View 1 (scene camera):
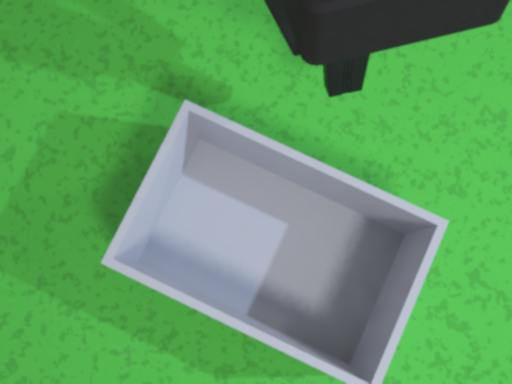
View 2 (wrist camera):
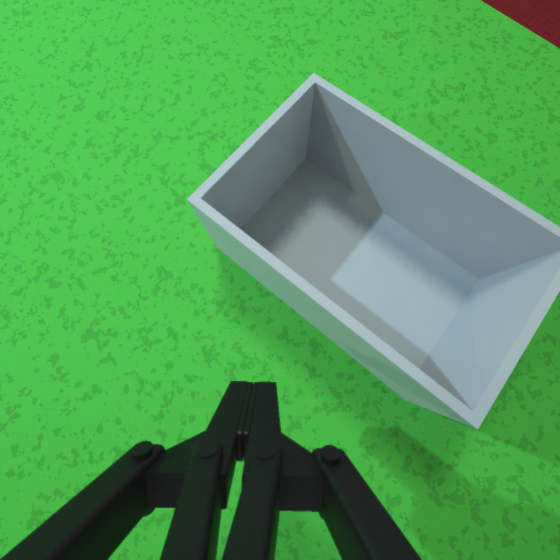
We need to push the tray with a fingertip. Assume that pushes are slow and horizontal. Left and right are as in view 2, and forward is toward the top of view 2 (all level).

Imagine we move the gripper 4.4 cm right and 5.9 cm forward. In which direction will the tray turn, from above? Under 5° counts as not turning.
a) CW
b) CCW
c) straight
c
